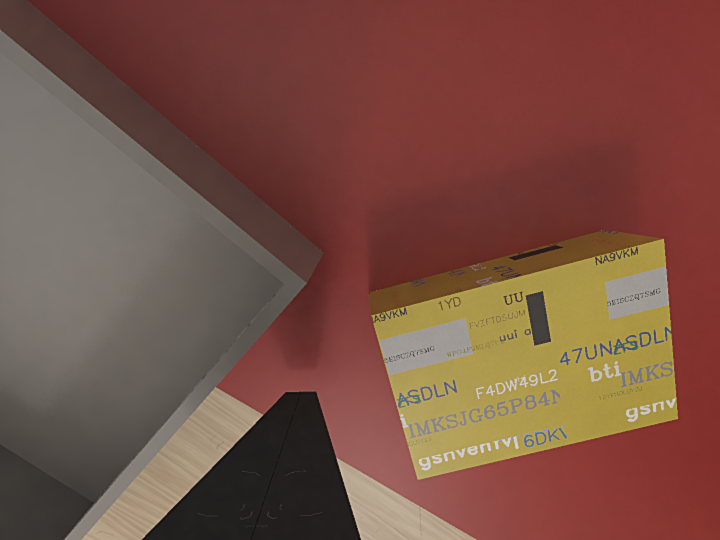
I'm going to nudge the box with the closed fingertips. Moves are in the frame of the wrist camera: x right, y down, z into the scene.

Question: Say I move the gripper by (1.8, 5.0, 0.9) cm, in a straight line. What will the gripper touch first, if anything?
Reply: Nothing
